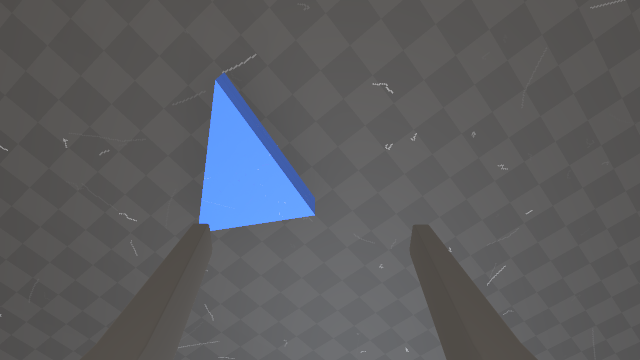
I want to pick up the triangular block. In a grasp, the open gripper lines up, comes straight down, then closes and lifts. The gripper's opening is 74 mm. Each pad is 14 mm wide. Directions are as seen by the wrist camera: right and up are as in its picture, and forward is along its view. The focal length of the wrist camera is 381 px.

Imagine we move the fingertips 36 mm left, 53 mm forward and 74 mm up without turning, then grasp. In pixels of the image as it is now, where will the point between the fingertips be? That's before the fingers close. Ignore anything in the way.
(243, 76)

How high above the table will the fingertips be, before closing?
5 mm

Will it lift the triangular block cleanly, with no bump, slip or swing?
Yes
